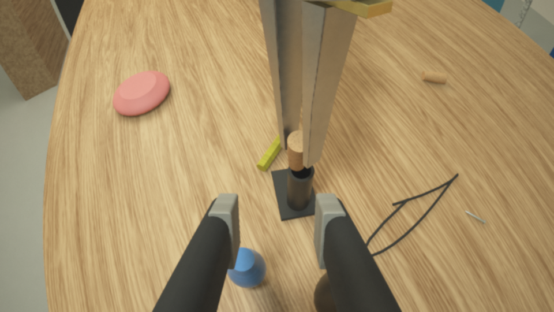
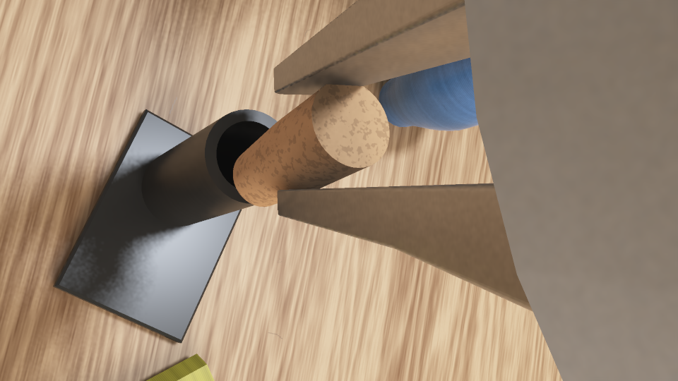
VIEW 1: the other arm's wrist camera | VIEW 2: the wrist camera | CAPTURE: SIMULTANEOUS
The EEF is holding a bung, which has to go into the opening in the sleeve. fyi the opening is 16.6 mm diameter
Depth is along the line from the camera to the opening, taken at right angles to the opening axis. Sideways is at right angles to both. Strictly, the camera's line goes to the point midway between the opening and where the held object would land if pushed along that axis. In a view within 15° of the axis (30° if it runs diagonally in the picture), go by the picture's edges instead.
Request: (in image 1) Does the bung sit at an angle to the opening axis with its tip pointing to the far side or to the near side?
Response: Far side
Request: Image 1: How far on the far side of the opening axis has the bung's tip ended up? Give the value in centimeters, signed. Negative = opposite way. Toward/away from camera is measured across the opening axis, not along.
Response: 0.36
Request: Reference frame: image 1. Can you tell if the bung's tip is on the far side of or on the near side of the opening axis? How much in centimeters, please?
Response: Far side, 0.36 cm
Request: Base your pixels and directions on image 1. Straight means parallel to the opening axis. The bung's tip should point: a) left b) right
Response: b
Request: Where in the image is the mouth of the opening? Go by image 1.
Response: (301, 170)
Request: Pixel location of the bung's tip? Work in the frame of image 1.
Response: (296, 163)
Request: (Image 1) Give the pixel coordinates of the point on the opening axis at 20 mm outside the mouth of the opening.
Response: (302, 156)
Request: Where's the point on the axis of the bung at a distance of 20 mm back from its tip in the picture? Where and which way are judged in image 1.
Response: (298, 152)
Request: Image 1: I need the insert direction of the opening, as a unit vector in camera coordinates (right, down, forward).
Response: [0.01, 0.57, 0.82]
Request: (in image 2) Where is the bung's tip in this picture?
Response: (260, 177)
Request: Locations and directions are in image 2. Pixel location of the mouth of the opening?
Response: (250, 156)
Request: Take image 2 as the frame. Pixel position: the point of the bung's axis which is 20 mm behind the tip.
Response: (304, 151)
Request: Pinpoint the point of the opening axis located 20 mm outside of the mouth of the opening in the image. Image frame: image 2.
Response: (286, 140)
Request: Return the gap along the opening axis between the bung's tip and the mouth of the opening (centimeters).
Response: 0.40 cm
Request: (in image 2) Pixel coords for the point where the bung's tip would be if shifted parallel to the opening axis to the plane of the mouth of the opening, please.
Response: (253, 180)
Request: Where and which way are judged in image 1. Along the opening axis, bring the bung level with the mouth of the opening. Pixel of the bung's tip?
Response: (296, 166)
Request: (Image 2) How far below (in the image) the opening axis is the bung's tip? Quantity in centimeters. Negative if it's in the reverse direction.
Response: 0.53
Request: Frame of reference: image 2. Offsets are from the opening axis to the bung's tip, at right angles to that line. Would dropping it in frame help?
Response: No
